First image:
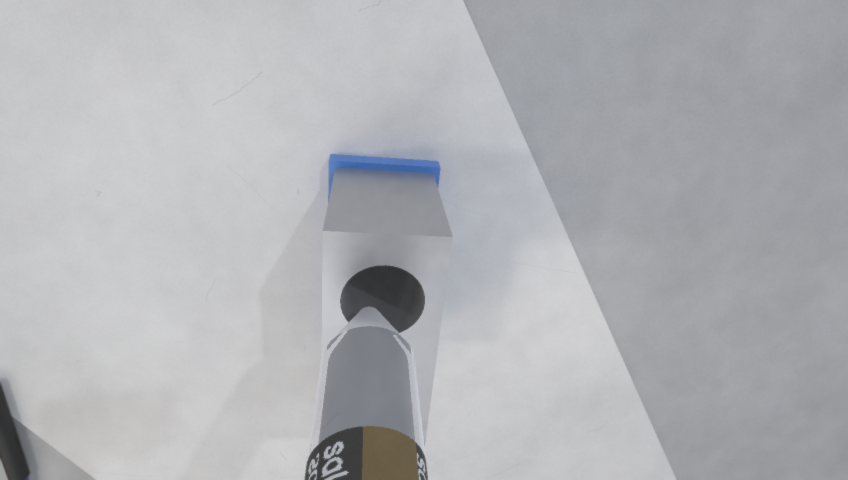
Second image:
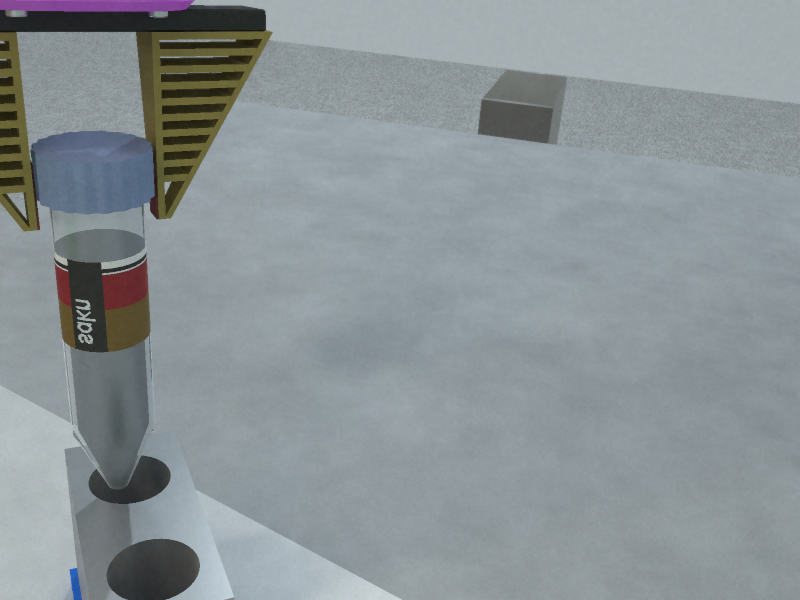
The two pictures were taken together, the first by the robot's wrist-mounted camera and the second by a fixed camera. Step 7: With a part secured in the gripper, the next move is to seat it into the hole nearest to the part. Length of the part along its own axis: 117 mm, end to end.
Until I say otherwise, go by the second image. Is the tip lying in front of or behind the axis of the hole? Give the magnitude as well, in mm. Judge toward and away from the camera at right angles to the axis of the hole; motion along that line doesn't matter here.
4.3 mm in front

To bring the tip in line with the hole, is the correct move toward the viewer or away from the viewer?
away

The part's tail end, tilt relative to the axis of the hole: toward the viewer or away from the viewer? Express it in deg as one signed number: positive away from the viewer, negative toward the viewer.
0
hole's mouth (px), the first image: (382, 302)
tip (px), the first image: (369, 315)
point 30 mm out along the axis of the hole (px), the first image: (384, 364)
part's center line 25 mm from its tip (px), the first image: (368, 368)
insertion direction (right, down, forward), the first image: [-0.09, -0.45, 0.89]
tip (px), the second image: (118, 483)
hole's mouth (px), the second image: (130, 478)
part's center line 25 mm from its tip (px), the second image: (113, 421)
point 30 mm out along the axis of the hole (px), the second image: (124, 404)
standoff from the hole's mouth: 1.8 mm
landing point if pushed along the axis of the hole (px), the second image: (118, 487)
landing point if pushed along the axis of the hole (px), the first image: (369, 311)
